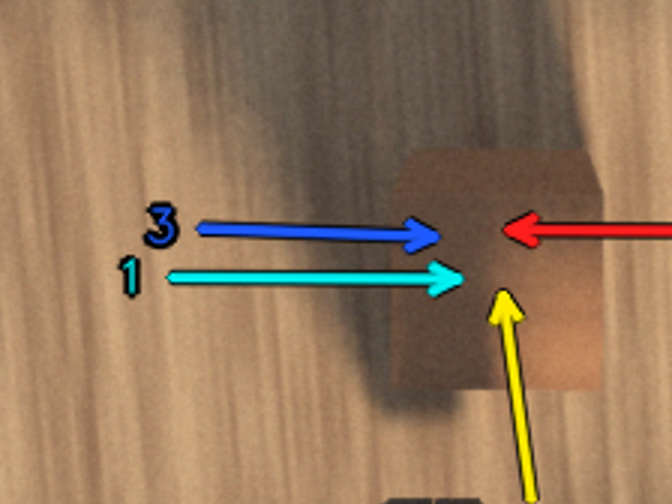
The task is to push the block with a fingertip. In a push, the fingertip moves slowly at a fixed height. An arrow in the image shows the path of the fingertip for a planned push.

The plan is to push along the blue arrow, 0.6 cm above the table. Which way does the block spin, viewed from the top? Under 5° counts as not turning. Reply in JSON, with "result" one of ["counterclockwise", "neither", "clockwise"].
{"result": "neither"}
